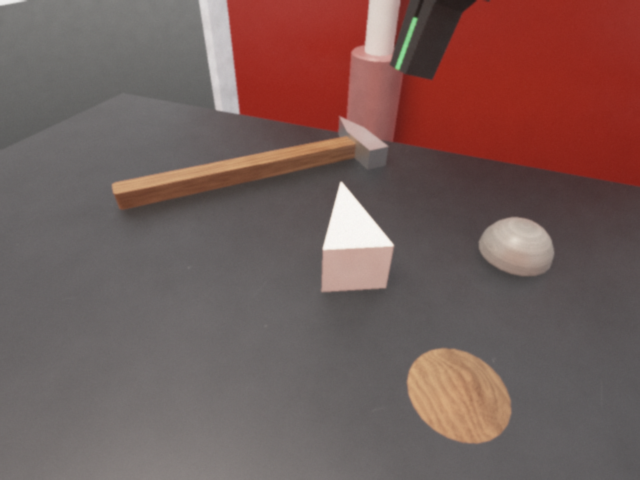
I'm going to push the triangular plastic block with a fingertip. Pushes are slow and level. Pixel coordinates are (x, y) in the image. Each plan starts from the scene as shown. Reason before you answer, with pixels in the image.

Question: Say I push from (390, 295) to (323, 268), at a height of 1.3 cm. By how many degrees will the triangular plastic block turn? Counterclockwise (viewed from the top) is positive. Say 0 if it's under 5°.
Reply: Center of mass: (349, 244)
Looking along the push, its line passes 2.5 cm left of the center of mass.
Pushing on the left turns it clockwise.
Answer: -22

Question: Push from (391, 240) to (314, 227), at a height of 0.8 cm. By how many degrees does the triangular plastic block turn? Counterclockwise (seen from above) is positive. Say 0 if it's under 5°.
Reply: Center of mass: (349, 244)
Looking along the push, its line passes 2.5 cm right of the center of mass.
Pushing on the right turns it counterclockwise.
Answer: 41

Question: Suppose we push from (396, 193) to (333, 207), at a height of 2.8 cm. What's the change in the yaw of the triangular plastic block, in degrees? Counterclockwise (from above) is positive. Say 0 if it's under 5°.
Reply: Center of mass: (349, 244)
Looking along the push, its line passes 3.5 cm right of the center of mass.
Pushing on the right turns it counterclockwise.
Answer: 29
